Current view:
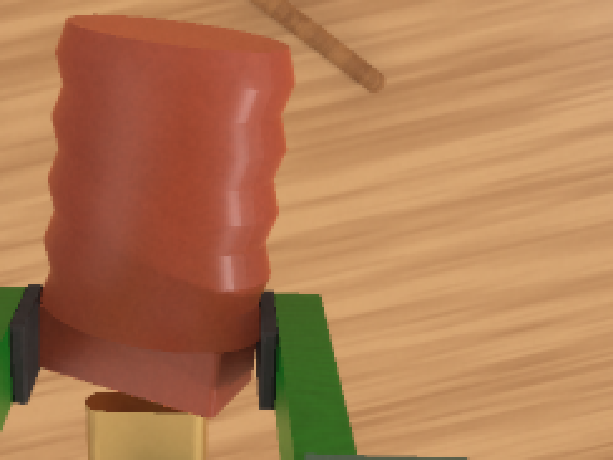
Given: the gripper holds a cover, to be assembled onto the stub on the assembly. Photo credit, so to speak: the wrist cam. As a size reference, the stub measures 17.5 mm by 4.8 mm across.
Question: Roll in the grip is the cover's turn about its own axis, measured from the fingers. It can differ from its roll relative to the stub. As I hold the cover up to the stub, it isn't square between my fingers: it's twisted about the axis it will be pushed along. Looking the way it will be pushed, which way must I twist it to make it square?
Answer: Counterclockwise
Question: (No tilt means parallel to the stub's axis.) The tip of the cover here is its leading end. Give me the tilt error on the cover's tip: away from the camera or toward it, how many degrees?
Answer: Toward the camera, 8.5°
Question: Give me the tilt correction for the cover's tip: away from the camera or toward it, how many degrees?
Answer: Away from the camera, 8.5°
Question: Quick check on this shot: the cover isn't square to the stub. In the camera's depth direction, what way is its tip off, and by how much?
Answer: Toward the camera, 8.5°
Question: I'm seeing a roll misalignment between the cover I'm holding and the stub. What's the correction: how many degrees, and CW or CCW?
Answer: 23.6° CCW
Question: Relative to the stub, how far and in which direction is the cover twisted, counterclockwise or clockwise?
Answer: It's twisted 23.6° clockwise.
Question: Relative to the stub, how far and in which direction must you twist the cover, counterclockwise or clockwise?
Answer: Twist it 23.6° counterclockwise.
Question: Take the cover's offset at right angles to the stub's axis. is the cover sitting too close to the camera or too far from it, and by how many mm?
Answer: too far from the camera, 1.7 mm
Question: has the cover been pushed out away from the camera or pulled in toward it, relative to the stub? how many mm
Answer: pushed out away from the camera, 1.7 mm
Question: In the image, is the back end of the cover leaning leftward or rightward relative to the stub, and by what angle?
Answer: Rightward, 5.4°
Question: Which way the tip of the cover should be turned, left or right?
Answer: It should be turned to the right.
